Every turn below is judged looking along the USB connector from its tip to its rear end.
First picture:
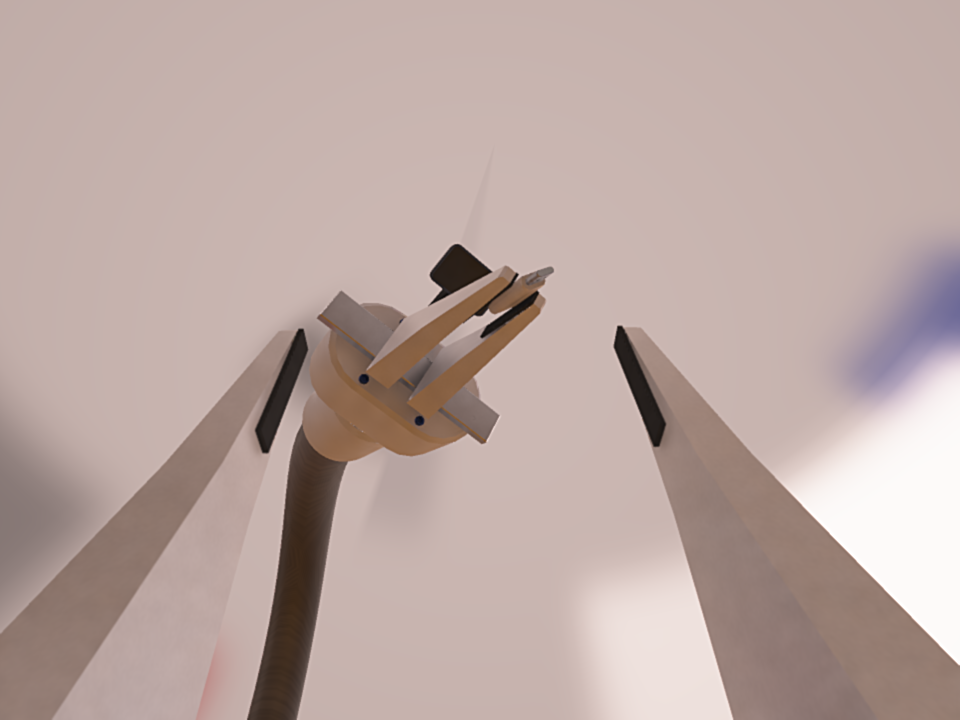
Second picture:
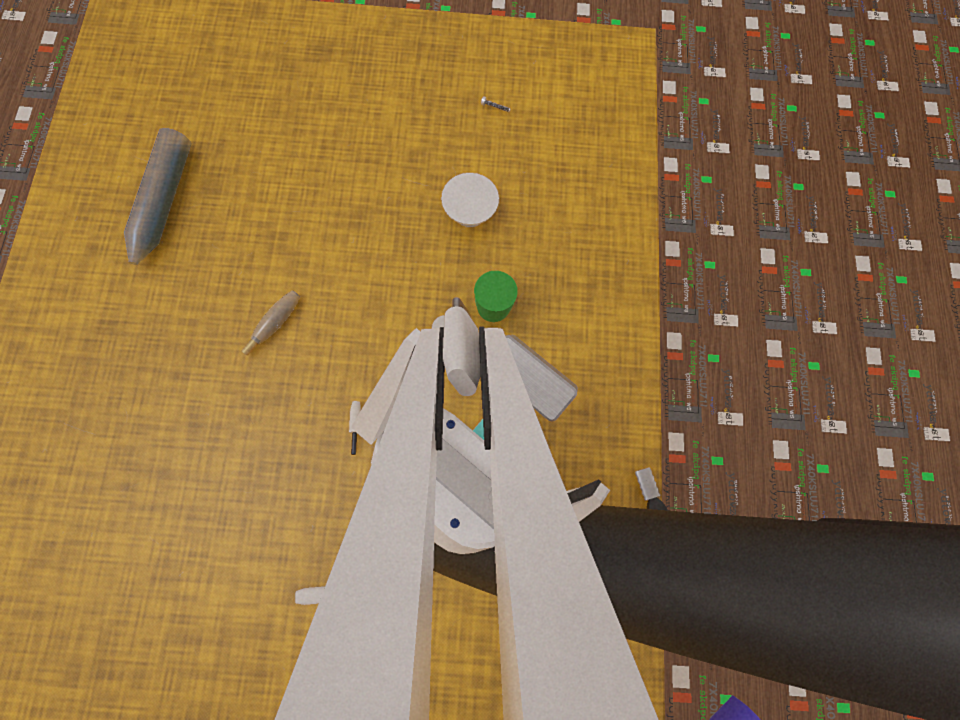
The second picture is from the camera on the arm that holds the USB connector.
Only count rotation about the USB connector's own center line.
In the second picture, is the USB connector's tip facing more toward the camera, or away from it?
away
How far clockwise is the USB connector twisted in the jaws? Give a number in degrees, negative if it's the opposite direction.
+29.6
